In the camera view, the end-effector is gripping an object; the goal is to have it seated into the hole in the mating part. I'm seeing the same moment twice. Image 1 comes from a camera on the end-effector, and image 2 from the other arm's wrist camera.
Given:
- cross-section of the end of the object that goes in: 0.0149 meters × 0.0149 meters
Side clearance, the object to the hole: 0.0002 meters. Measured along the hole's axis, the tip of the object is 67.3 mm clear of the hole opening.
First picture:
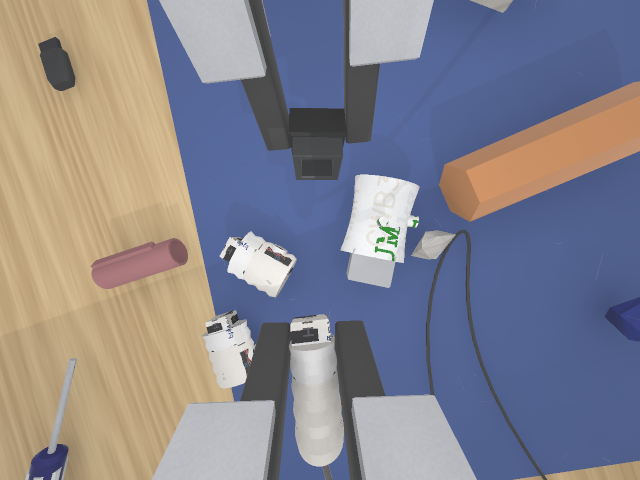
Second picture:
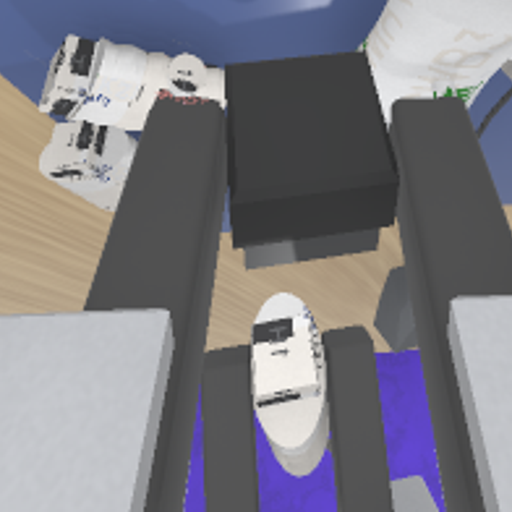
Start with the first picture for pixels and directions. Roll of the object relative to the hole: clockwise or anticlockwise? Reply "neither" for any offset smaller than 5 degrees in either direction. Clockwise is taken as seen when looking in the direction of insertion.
neither
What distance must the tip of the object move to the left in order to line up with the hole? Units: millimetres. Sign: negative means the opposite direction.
-3.9
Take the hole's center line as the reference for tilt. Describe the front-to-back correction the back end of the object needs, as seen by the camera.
Leaning toward the camera
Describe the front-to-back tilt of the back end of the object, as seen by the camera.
Leaning away from the camera
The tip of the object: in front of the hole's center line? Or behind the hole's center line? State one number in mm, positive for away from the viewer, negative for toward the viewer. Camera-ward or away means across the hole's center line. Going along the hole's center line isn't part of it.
0.3
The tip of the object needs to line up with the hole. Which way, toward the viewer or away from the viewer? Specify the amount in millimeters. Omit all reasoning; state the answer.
toward, 0.3 mm
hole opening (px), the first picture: [317, 169]
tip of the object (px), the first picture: [309, 318]
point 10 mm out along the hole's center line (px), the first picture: [317, 189]
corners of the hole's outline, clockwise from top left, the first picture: [300, 160], [334, 160], [332, 177], [302, 177]
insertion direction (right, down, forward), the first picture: [-0.01, -0.98, 0.22]
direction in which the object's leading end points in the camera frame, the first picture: [-0.10, -0.98, 0.16]
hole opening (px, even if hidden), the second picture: [303, 197]
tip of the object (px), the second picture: [283, 353]
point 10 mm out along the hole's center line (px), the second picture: [302, 226]
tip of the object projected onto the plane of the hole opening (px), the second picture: [281, 198]
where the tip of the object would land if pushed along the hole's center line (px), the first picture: [309, 169]
